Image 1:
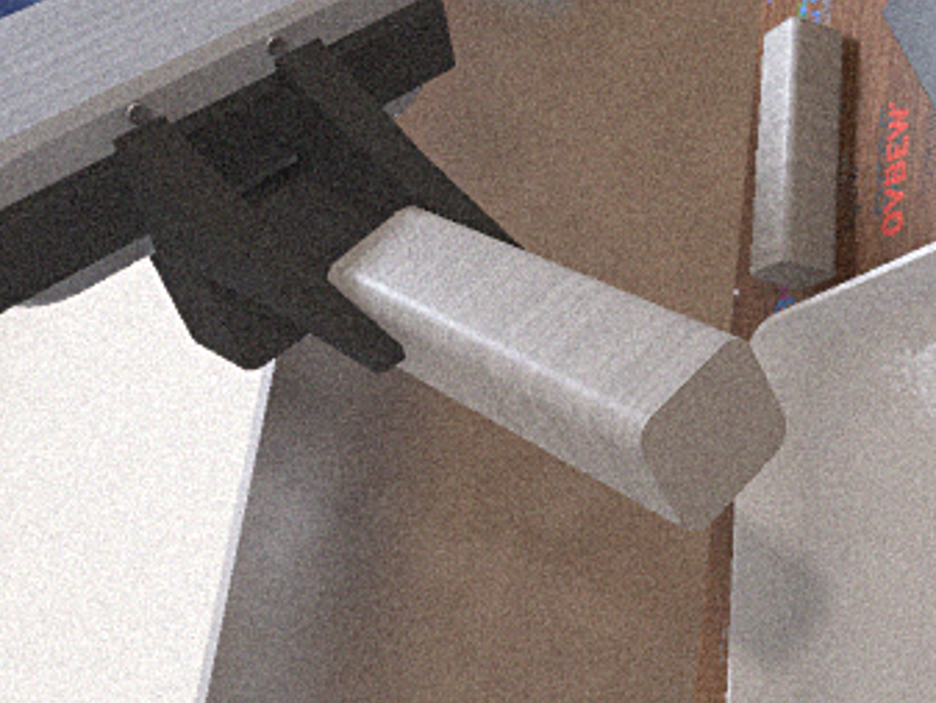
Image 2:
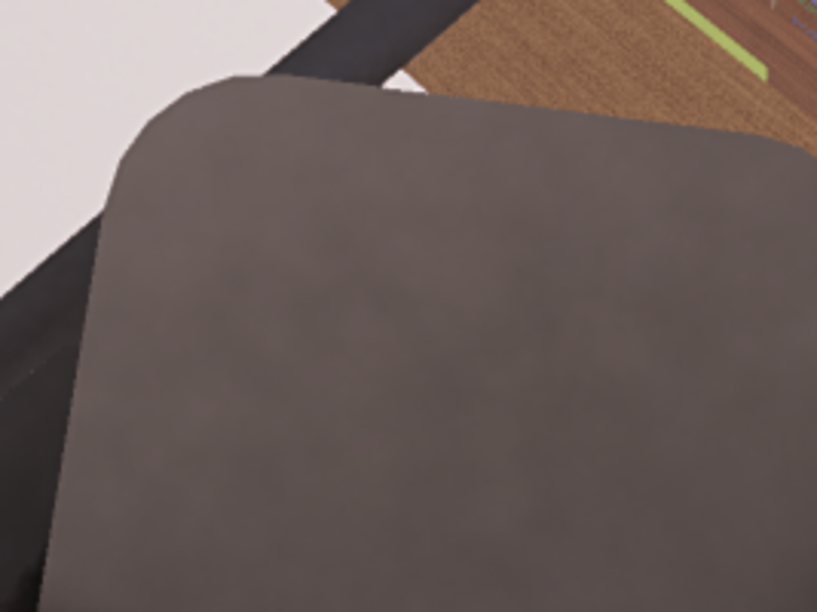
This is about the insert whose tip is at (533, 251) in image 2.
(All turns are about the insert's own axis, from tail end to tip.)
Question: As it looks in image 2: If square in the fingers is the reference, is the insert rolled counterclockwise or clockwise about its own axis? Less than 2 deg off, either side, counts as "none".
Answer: clockwise

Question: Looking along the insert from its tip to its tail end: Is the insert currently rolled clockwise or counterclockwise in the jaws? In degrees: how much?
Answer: counterclockwise, 9 deg

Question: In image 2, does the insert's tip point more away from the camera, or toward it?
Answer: away

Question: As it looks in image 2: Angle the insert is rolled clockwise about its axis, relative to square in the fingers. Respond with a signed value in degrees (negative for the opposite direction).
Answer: 9

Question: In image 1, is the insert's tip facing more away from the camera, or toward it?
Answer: toward
